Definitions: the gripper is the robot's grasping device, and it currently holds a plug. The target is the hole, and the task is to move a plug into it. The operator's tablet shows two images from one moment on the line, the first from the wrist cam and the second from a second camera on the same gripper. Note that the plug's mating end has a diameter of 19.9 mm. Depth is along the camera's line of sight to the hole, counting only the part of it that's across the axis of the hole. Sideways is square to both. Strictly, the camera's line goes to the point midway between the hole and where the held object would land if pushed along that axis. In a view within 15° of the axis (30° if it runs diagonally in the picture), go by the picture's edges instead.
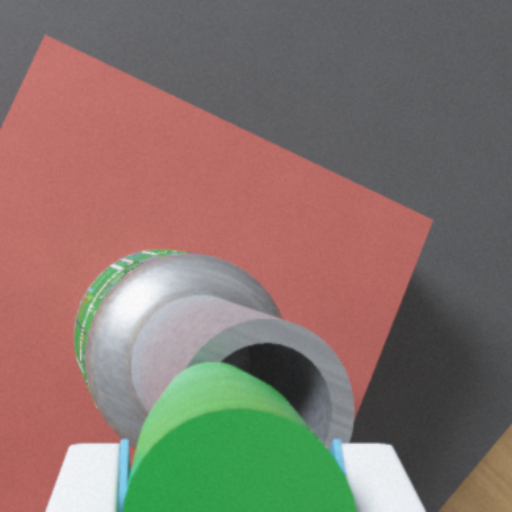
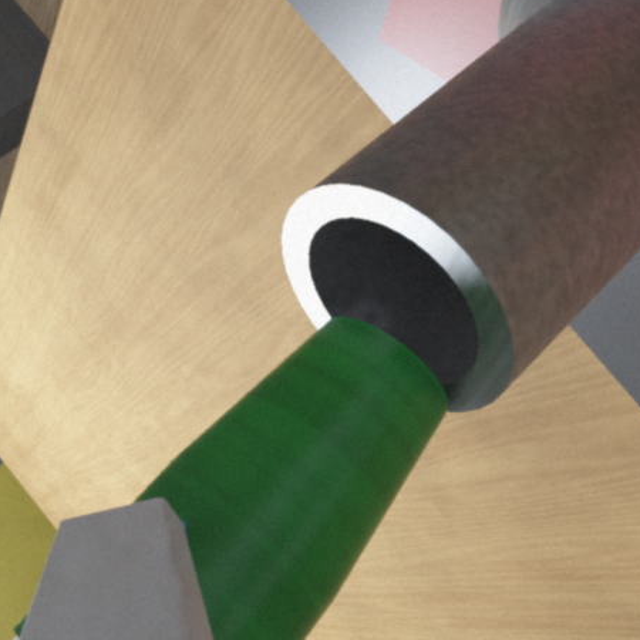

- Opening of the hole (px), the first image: (265, 413)
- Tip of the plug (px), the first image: (212, 415)
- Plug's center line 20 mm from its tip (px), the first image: (222, 454)
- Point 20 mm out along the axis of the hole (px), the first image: (313, 448)
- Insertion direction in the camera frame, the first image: [-0.18, 0.06, 0.98]
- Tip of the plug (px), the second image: (383, 368)
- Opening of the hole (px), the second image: (386, 302)
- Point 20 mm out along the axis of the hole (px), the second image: (249, 426)
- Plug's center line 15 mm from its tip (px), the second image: (294, 475)
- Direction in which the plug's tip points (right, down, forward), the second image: [0.68, -0.68, 0.28]
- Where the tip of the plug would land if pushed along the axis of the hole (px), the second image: (392, 360)
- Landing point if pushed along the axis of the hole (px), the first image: (210, 413)

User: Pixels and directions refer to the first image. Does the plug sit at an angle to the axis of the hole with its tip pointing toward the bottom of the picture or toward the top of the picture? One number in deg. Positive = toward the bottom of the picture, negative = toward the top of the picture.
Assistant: 0

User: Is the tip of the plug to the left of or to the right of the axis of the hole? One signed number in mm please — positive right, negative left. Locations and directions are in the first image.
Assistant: -8.1

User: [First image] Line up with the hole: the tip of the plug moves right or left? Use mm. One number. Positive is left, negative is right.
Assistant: -8.1

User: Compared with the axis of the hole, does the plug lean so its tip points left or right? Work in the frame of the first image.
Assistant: Right

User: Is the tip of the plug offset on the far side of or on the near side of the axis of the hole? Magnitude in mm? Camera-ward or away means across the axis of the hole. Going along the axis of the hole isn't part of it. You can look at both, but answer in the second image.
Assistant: 6.8 mm to the far side

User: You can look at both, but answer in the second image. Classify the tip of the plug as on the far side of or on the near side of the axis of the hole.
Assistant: Far side

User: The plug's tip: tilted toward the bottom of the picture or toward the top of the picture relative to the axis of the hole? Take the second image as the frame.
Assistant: Up

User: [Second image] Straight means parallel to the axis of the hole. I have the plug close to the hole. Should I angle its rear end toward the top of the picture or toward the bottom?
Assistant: Top
